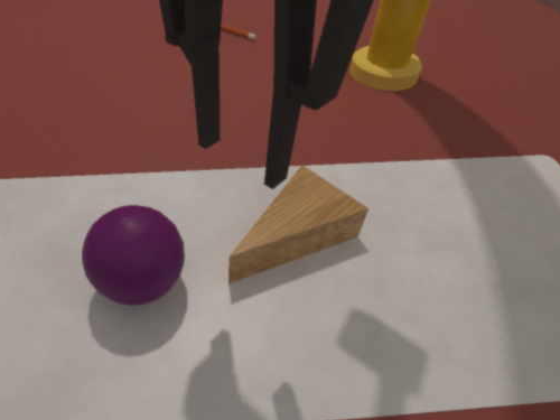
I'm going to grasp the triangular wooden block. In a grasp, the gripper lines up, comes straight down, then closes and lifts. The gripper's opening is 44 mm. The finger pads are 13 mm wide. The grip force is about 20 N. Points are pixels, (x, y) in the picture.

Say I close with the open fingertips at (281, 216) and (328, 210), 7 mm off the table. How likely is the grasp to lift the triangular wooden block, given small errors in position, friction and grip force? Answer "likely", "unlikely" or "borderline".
unlikely
